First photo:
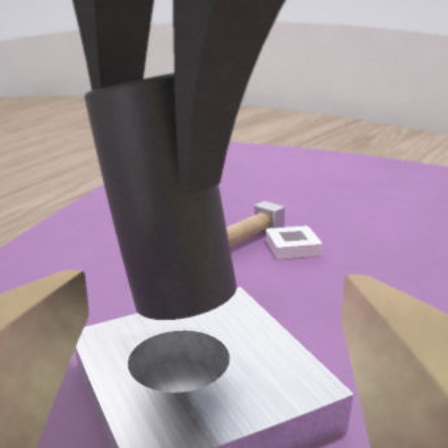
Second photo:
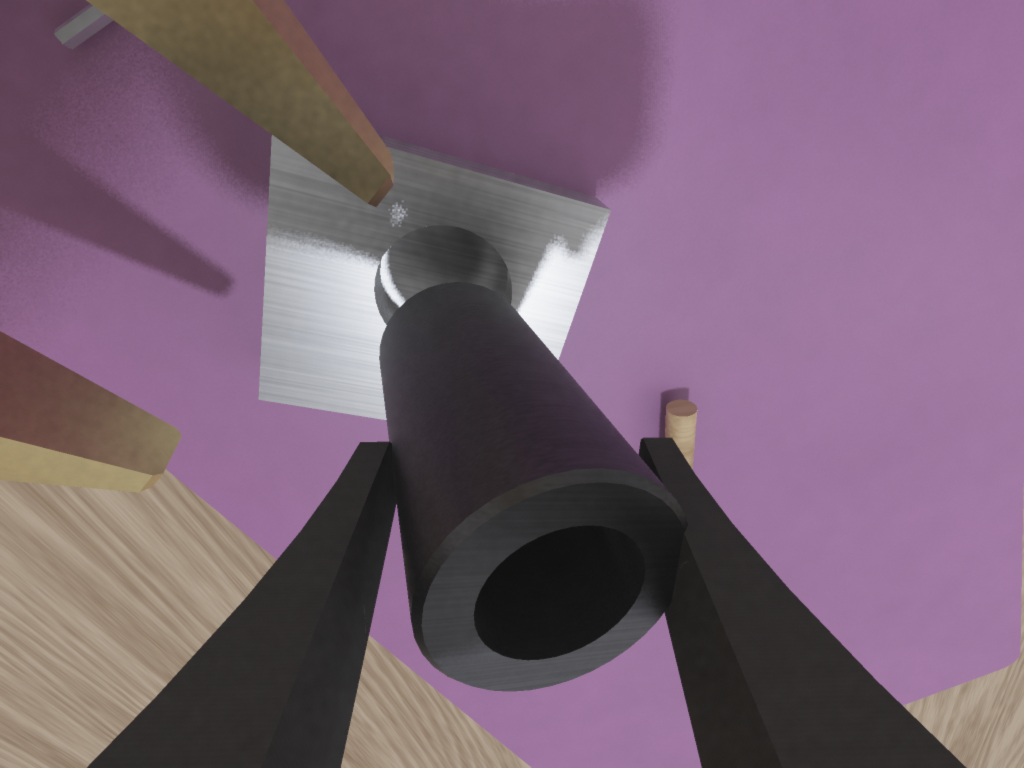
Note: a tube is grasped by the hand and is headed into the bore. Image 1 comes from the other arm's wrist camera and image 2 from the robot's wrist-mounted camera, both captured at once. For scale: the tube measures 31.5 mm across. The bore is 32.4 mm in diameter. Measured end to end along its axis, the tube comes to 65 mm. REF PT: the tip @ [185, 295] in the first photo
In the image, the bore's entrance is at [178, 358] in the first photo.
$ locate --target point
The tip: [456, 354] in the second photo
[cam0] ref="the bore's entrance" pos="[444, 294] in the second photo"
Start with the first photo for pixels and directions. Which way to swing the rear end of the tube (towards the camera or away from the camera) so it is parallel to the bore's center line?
Towards
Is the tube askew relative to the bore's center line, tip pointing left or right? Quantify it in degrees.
8° right
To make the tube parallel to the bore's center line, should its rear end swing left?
No
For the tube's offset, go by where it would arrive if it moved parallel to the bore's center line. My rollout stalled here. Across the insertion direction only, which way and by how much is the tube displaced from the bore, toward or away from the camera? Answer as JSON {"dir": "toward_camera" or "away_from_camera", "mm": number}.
{"dir": "away_from_camera", "mm": 5.4}
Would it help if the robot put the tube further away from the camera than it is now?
No
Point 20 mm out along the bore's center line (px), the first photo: [173, 304]
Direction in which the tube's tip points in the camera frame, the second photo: [-0.28, -0.44, 0.85]
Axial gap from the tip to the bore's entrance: 19.6 mm
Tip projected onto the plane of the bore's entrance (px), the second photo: [455, 318]
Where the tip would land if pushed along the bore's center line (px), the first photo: [189, 348]
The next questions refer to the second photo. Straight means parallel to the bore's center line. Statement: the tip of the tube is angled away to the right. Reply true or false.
false
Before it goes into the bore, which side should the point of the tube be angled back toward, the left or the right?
It should be angled back toward the right.
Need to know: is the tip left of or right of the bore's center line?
Right
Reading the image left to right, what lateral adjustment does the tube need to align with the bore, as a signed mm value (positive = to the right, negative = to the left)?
-2.7 mm
